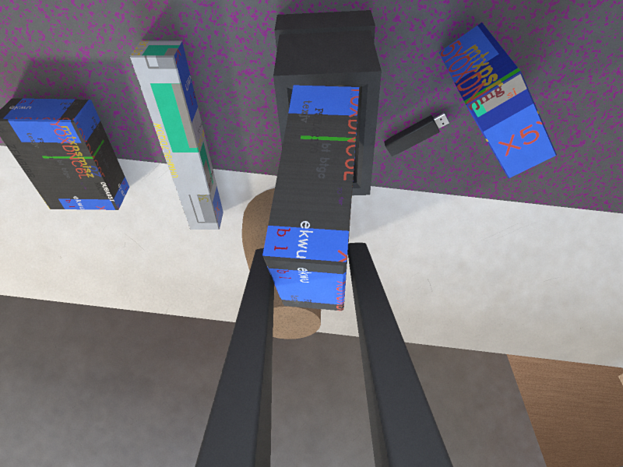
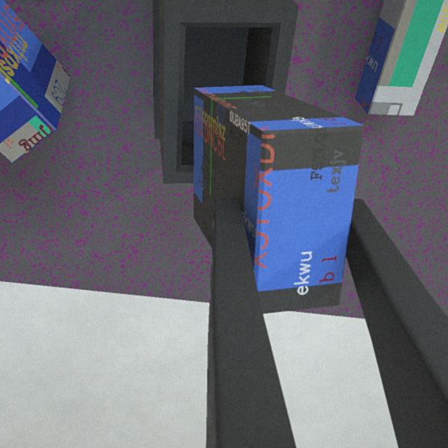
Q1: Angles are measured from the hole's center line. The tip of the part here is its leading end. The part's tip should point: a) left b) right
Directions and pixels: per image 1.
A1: a
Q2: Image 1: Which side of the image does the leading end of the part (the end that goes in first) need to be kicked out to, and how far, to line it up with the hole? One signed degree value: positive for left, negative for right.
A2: 7.2°
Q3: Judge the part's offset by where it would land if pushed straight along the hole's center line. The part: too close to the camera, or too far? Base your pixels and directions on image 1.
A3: Too close
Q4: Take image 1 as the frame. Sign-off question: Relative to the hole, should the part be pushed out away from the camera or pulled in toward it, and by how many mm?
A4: Out away from the camera, 14 mm
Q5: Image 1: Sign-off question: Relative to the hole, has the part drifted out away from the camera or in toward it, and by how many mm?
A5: In toward the camera, 14 mm
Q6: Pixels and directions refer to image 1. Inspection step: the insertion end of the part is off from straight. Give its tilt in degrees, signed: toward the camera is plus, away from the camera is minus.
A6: 14.5°
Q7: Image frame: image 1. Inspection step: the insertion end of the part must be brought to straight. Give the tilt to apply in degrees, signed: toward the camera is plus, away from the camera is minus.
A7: -14.5°
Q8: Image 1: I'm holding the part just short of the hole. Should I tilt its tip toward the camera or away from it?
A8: Away from the camera.
